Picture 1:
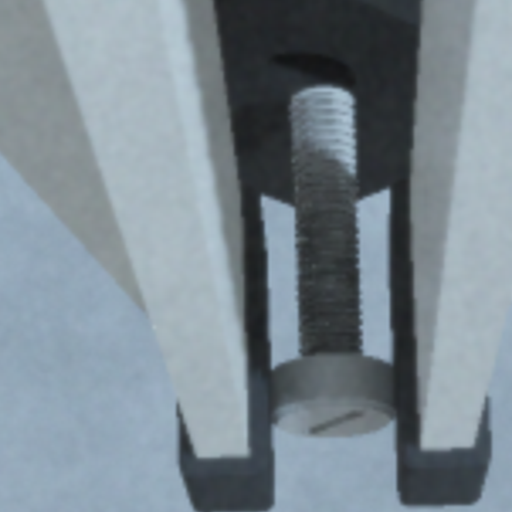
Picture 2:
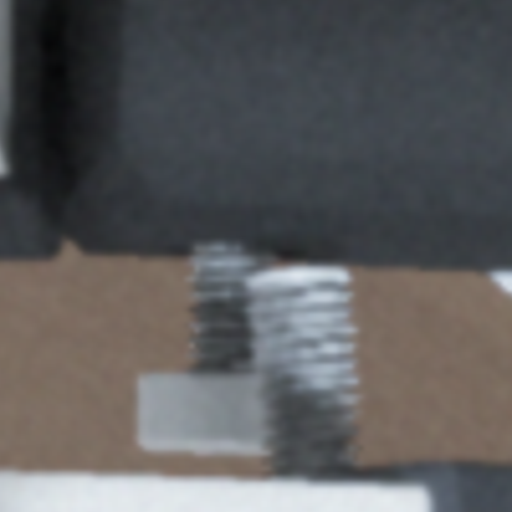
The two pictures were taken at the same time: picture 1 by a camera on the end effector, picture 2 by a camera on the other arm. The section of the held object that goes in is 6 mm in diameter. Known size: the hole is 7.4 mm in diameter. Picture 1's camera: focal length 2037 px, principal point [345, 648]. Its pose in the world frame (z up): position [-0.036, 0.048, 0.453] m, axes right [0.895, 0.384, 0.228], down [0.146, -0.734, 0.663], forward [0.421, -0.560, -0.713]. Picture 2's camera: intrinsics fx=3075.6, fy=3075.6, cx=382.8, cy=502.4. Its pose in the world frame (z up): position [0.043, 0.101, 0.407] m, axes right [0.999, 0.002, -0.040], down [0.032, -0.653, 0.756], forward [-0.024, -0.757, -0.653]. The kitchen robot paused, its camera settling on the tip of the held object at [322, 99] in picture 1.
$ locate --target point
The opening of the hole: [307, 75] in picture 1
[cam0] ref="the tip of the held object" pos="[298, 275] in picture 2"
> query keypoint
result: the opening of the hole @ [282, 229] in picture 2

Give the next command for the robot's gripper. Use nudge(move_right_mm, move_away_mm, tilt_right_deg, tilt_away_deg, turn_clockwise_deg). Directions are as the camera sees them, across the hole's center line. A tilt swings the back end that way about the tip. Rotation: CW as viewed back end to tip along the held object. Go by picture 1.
nudge(-1.6, 0.9, -7, 0, 0)
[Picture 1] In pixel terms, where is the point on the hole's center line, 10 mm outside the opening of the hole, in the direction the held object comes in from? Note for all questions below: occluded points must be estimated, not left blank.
[298, 177]
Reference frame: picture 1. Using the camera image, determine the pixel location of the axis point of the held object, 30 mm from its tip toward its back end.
[333, 414]
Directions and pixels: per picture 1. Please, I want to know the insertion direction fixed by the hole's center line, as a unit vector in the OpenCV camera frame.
[0.08, -0.98, 0.17]
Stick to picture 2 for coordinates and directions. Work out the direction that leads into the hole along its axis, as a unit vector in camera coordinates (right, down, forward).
[0.03, -1.00, 0.00]
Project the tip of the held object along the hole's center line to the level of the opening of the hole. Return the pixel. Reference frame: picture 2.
[299, 227]
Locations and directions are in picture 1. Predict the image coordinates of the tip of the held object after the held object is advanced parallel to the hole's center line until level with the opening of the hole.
[324, 72]
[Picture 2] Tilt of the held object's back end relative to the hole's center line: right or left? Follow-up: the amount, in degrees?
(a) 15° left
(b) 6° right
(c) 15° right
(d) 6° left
b
